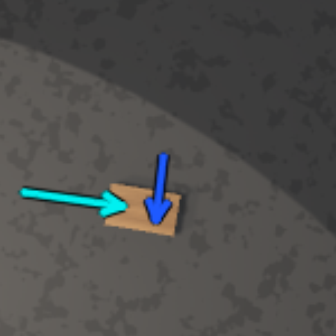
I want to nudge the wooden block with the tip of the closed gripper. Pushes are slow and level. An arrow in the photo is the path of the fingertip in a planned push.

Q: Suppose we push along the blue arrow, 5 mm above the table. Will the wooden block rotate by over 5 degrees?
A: Yes
